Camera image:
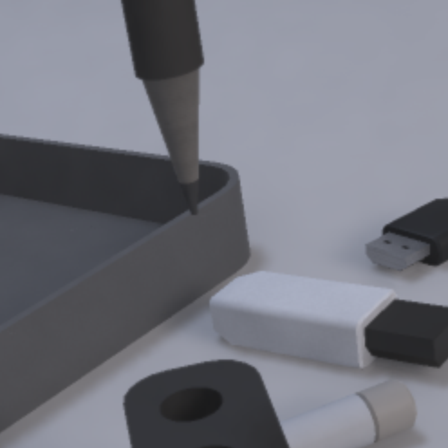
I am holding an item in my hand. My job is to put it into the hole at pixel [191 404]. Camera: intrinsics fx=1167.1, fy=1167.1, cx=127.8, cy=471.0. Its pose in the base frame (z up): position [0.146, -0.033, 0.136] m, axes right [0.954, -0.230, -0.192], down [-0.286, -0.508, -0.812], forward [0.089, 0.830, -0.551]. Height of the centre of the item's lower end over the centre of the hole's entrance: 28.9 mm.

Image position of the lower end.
(194, 213)
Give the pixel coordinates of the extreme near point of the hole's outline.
(193, 420)
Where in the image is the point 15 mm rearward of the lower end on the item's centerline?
(178, 117)
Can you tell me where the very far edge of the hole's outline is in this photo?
(188, 388)
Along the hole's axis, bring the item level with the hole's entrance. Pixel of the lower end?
(222, 376)
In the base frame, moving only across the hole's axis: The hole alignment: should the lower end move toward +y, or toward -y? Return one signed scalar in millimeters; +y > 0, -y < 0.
-5.7
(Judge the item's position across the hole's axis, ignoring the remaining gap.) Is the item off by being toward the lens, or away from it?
Away from the lens, 7.0 mm.
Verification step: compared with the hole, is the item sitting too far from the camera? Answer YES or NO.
YES
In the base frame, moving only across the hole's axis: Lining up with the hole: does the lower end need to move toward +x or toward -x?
-x
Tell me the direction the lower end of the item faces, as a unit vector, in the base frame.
[0.00, 0.00, -1.00]
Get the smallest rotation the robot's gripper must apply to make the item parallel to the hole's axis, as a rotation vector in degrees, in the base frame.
[0, 0, 0]
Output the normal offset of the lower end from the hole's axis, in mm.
9.1 mm
